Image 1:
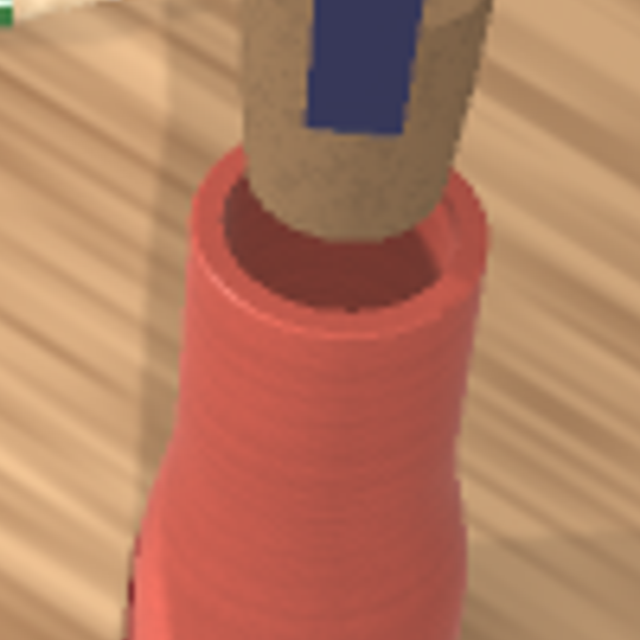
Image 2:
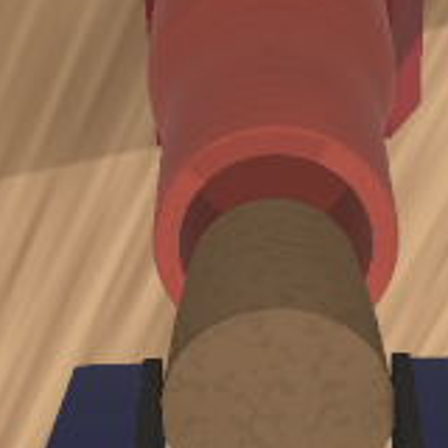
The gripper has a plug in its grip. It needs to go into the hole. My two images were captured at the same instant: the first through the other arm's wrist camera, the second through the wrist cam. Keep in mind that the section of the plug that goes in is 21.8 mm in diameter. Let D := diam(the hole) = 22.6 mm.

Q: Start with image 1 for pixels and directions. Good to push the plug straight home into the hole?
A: Yes. It's lined up and straight, so slide it straight in.
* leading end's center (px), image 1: [346, 167]
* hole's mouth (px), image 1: [340, 224]
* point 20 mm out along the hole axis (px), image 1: [357, 71]
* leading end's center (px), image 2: [274, 278]
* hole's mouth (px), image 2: [275, 247]
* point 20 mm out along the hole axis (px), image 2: [278, 335]
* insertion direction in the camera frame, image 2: [-0.01, -0.65, 0.76]
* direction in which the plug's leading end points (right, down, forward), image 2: [-0.02, -0.65, 0.76]
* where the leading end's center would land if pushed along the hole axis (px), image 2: [273, 247]
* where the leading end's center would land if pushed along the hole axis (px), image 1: [340, 221]
